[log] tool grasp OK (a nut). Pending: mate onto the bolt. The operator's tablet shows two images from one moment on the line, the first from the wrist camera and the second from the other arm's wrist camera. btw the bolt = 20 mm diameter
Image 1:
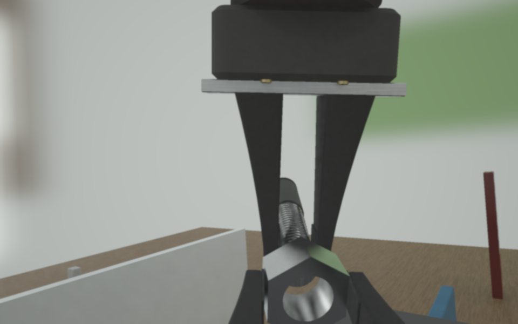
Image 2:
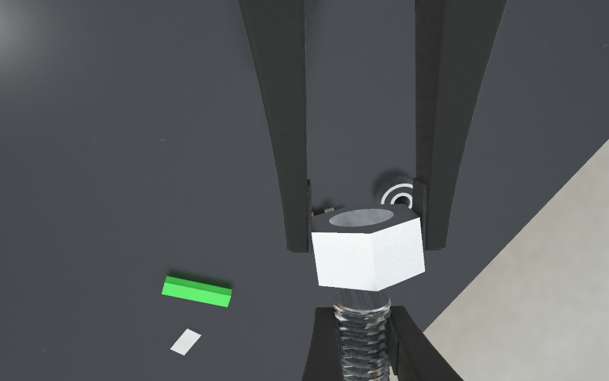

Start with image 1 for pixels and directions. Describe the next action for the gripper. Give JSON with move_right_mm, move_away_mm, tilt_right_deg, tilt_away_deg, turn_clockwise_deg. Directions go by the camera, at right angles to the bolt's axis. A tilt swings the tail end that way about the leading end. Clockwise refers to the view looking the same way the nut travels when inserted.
{"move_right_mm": -0.2, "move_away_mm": 5.6, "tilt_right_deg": -7, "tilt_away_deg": -2, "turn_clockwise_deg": 0}
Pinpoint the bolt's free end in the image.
(297,269)
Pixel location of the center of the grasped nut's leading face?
(298,274)
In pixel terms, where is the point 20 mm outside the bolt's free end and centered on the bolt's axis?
(301,295)
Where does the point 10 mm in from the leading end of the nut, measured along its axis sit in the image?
(304,288)
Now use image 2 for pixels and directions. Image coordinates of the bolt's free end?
(361,297)
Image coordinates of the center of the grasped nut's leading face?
(367,268)
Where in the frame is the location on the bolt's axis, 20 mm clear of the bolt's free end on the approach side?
(362,241)
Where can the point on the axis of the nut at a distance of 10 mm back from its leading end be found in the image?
(363,238)
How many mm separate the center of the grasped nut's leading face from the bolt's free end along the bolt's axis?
12.7 mm
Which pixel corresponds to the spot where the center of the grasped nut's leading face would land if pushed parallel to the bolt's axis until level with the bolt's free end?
(366,305)
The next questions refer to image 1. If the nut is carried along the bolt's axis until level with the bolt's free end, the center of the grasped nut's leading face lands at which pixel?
(295,259)
